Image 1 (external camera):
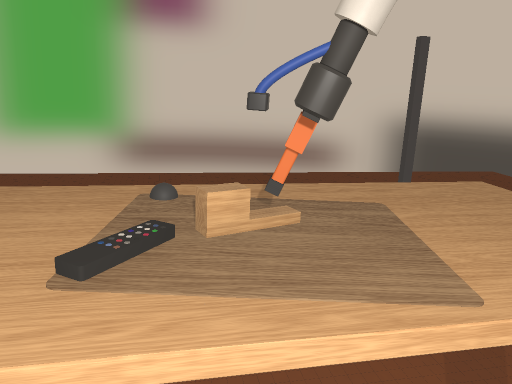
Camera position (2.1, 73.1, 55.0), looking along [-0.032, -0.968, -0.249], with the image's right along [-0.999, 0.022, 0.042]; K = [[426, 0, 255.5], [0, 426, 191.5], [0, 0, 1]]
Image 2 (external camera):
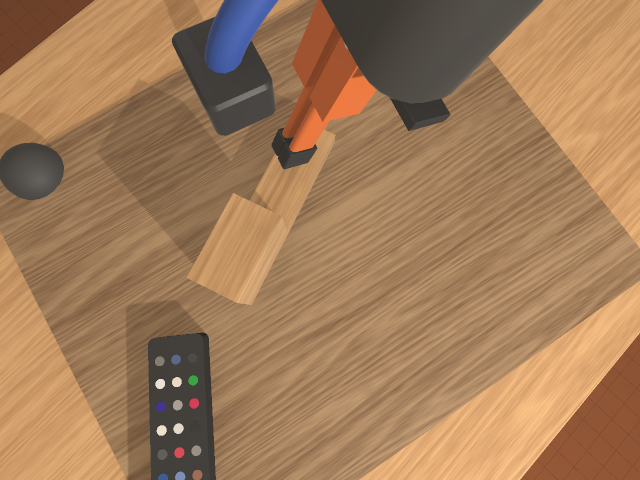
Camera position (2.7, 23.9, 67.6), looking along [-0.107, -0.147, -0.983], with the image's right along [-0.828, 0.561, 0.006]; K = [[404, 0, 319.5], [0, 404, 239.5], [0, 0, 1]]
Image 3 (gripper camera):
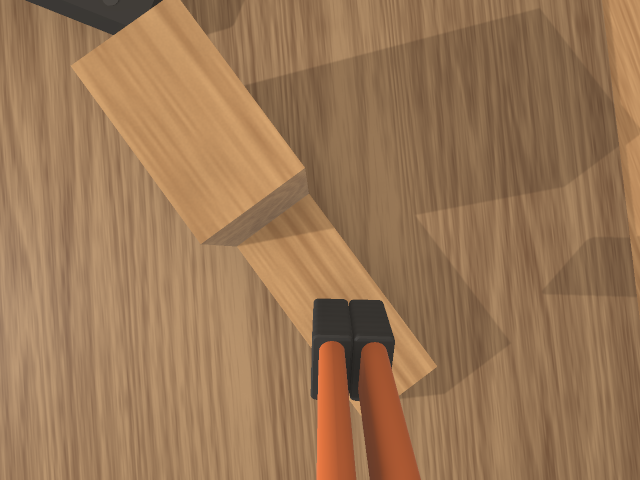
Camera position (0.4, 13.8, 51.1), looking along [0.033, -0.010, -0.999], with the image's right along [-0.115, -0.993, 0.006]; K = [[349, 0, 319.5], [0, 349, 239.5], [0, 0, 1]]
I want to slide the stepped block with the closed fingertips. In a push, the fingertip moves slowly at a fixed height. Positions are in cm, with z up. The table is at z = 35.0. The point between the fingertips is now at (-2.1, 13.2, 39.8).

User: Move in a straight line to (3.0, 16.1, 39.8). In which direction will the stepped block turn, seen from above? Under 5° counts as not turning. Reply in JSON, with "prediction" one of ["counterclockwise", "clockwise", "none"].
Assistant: {"prediction": "none"}

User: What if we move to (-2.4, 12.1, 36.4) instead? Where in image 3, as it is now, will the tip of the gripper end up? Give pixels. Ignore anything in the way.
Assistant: (365, 315)

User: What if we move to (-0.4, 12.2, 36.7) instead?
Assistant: (357, 266)

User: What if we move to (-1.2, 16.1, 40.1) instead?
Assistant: (252, 310)

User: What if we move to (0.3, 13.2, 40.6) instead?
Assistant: (339, 252)
